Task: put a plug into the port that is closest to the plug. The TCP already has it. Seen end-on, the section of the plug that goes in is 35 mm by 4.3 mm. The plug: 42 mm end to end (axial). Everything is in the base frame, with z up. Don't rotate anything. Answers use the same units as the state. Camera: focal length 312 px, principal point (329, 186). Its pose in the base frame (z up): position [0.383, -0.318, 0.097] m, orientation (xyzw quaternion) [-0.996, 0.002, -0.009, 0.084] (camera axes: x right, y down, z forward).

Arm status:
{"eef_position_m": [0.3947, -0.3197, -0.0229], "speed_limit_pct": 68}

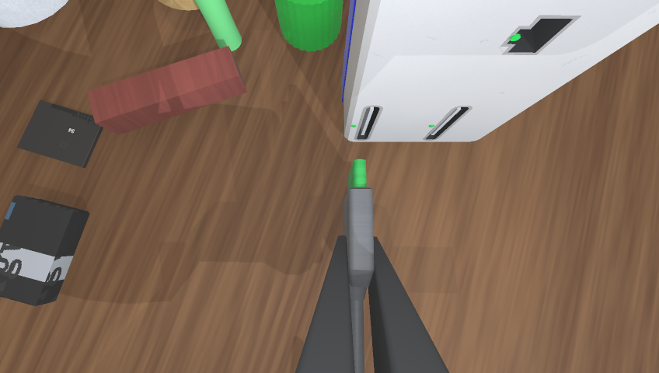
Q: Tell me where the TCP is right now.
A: [0.3947, -0.3197, -0.0229]
